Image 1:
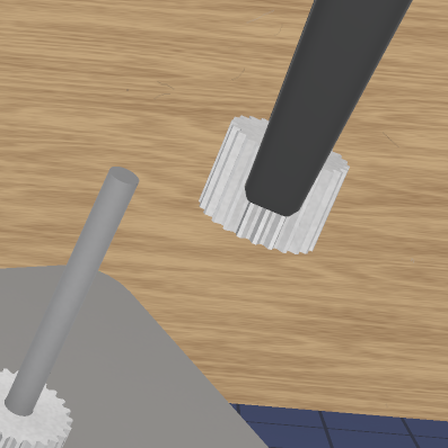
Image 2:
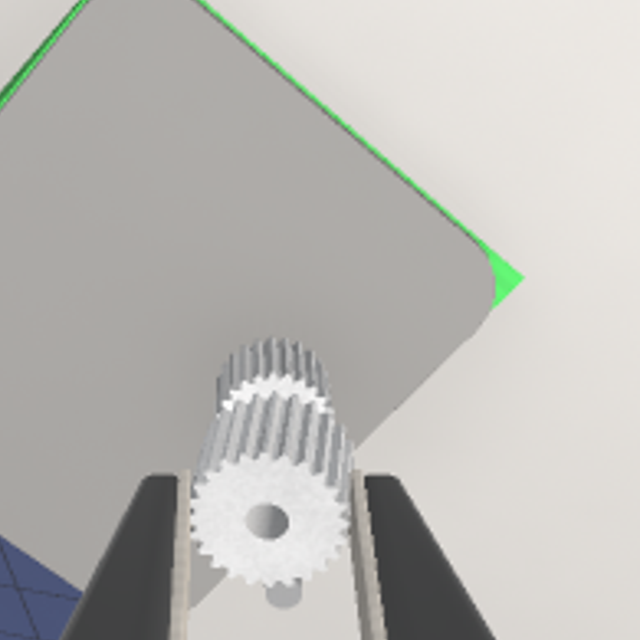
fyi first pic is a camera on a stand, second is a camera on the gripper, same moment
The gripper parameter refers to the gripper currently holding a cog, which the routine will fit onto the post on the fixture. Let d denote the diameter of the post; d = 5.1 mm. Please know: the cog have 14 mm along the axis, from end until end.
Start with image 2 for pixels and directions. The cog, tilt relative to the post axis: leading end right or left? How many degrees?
right, 7°

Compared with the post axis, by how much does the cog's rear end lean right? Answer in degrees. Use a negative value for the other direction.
-7

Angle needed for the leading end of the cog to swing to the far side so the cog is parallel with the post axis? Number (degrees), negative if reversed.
+3

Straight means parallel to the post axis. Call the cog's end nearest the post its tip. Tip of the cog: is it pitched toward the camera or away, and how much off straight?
Toward, 3°

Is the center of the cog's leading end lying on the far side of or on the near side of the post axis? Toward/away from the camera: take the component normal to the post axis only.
near side

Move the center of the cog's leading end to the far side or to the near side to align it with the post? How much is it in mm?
far side, 22 mm
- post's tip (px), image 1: (124, 175)
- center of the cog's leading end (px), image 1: (256, 223)
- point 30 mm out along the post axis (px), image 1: (199, 11)
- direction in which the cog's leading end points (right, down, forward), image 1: [-0.36, 0.89, 0.29]
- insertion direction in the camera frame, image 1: [-0.39, 0.82, 0.40]
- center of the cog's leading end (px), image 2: (278, 458)
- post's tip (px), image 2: (283, 593)
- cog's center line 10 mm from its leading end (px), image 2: (270, 501)
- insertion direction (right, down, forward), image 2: [0.00, -0.46, 0.89]
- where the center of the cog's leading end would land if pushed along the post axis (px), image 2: (277, 451)
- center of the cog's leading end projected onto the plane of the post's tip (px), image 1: (251, 232)

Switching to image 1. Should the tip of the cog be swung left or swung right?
It should be swung left.

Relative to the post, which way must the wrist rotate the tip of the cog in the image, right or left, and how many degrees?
Left, 3 degrees
